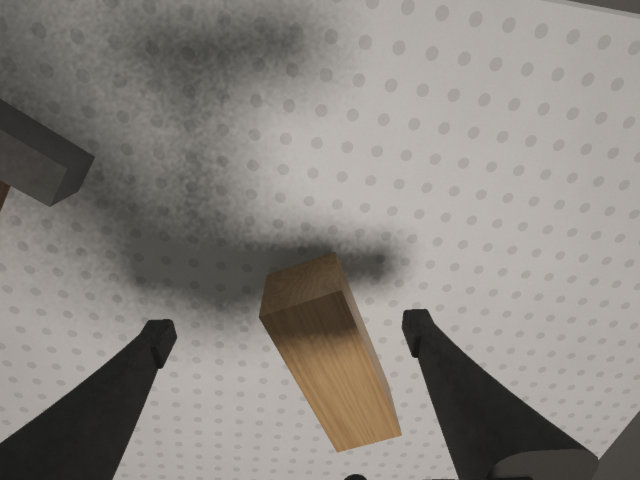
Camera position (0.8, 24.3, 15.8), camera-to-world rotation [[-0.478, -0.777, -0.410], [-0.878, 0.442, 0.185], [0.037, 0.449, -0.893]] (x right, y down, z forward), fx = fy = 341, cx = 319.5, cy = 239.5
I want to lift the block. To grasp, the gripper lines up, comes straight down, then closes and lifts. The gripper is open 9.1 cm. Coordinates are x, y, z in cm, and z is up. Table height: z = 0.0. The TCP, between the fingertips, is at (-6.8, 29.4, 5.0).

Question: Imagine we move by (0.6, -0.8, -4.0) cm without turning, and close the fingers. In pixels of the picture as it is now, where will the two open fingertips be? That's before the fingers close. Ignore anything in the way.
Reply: (208, 260) and (391, 253)

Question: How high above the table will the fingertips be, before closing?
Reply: 1.1 cm

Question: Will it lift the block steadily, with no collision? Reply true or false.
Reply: false

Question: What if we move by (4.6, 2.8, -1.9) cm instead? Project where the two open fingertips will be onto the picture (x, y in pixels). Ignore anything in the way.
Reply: (63, 248) and (286, 240)

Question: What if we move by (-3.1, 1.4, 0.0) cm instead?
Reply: (196, 386) and (399, 377)

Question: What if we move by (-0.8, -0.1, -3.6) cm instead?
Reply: (213, 290) and (393, 283)

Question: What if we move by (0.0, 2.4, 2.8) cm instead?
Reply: (91, 412) and (358, 400)

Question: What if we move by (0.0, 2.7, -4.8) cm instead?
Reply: (166, 287) and (334, 280)

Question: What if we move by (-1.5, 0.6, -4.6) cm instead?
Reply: (212, 294) and (380, 287)

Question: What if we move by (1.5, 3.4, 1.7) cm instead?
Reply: (55, 371) and (311, 360)
